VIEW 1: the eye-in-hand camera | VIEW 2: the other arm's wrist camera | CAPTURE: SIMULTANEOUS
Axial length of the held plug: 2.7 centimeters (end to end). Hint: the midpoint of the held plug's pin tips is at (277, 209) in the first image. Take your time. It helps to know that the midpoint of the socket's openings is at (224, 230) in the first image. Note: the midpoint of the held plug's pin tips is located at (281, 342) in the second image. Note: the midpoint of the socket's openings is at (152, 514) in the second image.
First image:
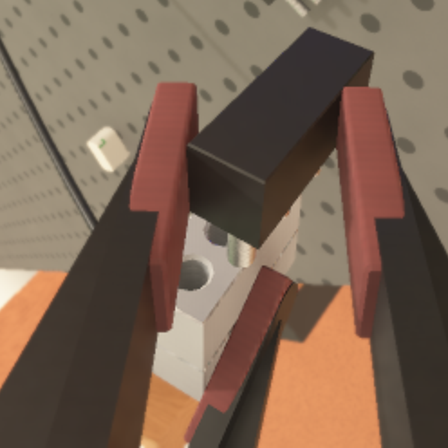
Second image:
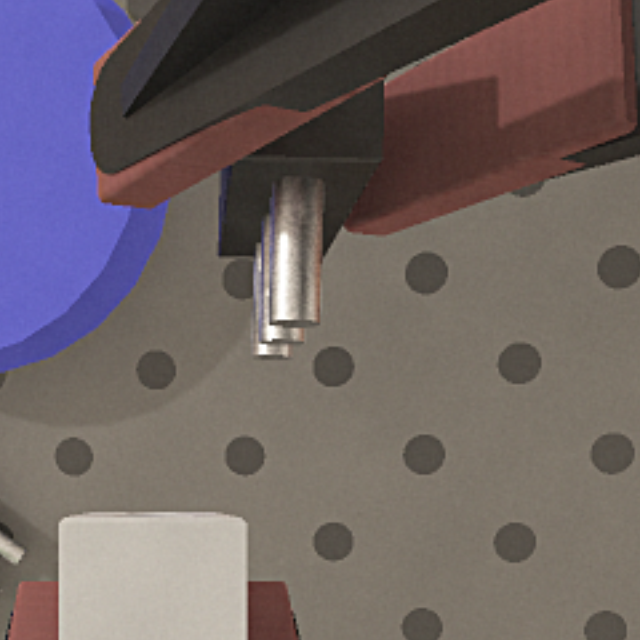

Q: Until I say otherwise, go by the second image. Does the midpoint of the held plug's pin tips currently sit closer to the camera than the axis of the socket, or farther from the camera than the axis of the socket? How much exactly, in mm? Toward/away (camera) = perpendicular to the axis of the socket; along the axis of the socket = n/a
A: closer, 3.3 mm
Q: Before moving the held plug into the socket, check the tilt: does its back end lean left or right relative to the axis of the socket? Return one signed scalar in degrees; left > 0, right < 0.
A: -2
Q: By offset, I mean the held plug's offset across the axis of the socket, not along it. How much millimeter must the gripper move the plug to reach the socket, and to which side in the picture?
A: 13.6 mm to the left
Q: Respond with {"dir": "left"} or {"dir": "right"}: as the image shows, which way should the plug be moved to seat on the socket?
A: {"dir": "left"}
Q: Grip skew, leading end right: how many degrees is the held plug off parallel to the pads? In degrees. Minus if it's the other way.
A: -3
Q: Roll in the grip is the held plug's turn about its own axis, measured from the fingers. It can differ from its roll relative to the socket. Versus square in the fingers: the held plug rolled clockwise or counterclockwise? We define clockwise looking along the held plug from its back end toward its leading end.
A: clockwise
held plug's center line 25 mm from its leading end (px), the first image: (289, 102)
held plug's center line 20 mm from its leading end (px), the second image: (287, 151)
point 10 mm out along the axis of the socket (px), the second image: (152, 421)
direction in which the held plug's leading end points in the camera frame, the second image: [-0.03, 1.00, -0.03]
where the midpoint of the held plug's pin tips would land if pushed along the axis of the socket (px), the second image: (282, 515)
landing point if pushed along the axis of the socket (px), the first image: (271, 273)
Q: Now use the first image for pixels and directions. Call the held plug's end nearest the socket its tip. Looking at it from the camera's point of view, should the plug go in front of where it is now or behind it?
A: behind
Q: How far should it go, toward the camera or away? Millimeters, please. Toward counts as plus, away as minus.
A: -10.0 mm
